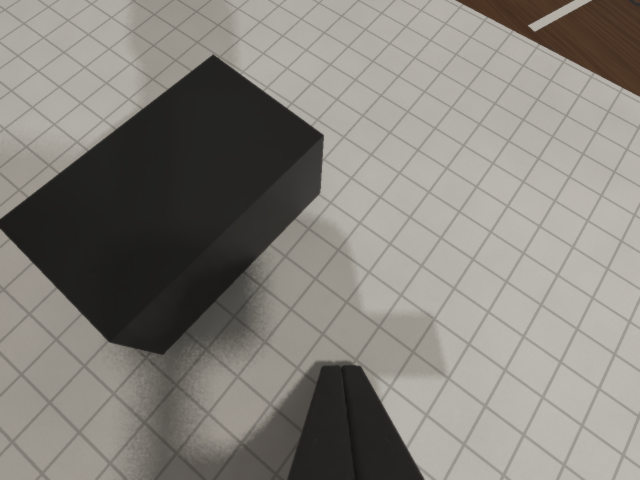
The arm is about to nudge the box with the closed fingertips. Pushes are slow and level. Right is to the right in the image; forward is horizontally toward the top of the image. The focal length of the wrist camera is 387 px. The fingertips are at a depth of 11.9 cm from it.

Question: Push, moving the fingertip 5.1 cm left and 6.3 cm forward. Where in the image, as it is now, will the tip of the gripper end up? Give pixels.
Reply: (197, 190)

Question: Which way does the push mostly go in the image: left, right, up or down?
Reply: up

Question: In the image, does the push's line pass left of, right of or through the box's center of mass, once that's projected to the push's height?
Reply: Right of it

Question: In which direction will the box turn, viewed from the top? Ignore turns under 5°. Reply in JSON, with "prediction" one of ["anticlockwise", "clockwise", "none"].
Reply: {"prediction": "anticlockwise"}
